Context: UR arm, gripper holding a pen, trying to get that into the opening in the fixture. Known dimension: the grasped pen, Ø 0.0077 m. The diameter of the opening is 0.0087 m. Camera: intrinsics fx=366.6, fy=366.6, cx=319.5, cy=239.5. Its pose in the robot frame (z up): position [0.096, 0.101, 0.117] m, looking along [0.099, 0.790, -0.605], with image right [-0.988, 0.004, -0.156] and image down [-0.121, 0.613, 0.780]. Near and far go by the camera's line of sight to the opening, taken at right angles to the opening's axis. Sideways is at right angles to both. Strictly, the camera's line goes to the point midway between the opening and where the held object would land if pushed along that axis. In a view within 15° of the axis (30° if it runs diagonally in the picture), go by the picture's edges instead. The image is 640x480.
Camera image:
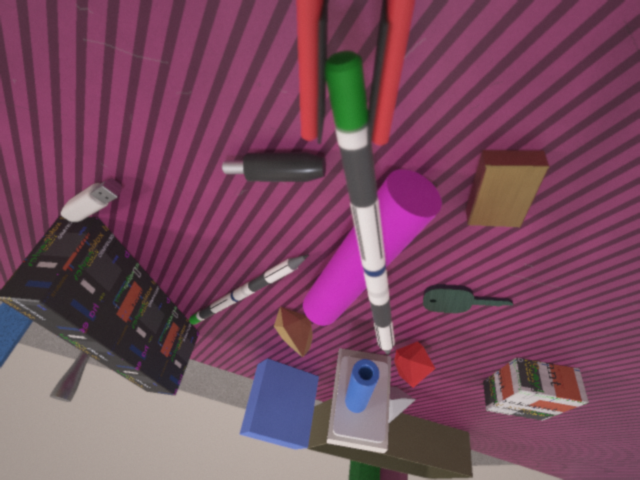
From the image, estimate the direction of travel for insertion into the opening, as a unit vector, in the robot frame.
[0.02, 1.00, 0.00]
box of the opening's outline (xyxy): [358, 365, 373, 379]
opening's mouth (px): x=365, y=372

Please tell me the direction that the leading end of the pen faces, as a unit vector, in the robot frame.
[-0.20, 0.98, 0.00]
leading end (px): x=388, y=354
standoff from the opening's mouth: 45.0 mm
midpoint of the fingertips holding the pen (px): x=345, y=129
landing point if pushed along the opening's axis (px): x=376, y=381
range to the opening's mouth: 23.8 cm
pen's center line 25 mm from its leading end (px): x=384, y=332

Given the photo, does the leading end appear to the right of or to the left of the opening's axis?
right

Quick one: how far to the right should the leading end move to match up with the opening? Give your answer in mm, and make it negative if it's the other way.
-7.5

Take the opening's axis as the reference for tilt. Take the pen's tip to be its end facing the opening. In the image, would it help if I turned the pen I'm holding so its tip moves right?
No

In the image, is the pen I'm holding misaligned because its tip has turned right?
Yes

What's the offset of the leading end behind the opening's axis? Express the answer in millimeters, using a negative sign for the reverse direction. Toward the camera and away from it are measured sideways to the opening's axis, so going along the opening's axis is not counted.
-2.5

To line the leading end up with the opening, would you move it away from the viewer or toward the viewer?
away
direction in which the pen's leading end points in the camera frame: [0.20, 0.62, 0.75]
